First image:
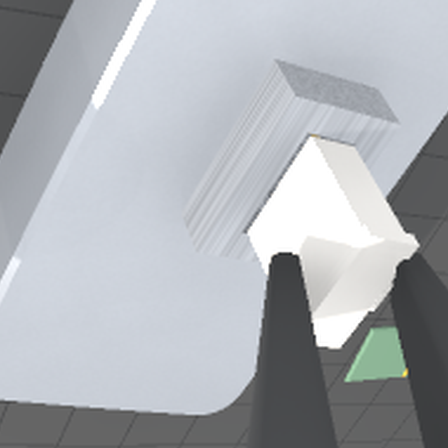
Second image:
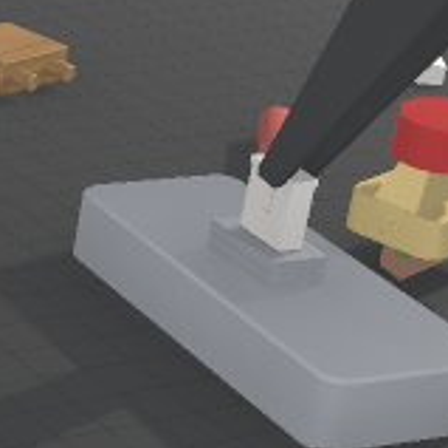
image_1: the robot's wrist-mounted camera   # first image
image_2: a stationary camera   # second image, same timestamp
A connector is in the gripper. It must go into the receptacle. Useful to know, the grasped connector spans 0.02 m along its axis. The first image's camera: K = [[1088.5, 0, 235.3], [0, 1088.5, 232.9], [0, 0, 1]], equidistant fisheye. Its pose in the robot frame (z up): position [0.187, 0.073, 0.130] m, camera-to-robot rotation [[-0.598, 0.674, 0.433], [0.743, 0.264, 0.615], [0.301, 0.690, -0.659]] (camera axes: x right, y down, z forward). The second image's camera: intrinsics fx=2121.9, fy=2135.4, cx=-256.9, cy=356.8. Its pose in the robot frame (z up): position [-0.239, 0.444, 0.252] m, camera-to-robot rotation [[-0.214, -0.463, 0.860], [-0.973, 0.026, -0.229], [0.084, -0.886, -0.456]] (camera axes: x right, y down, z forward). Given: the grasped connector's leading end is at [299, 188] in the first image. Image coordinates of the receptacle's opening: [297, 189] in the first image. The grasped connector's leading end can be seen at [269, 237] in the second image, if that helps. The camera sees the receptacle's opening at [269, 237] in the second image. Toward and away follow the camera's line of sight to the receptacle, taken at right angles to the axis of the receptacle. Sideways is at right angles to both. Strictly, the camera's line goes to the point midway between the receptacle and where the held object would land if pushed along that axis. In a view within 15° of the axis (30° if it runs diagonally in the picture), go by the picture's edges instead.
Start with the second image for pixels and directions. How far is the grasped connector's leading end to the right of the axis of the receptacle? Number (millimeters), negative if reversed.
0

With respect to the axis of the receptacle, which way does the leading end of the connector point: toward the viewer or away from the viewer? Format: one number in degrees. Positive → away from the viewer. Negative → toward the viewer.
0.2

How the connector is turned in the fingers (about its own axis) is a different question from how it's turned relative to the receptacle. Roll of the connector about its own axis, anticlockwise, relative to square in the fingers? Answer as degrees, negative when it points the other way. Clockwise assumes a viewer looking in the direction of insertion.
-28.1
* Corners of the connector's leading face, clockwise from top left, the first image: [310, 134], [353, 145], [289, 238], [247, 230]
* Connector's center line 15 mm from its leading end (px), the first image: [338, 264]
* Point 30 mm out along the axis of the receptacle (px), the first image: [380, 352]
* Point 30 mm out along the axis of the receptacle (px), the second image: [291, 134]
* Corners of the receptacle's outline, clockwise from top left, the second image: [237, 225], [262, 222], [302, 250], [276, 253]
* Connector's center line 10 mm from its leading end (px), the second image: [277, 203]
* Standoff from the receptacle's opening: 0 mm
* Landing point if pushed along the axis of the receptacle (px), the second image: [269, 238]
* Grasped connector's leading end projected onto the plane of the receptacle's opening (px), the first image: [299, 187]

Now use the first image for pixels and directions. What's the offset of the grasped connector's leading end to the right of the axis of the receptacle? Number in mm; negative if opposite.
0
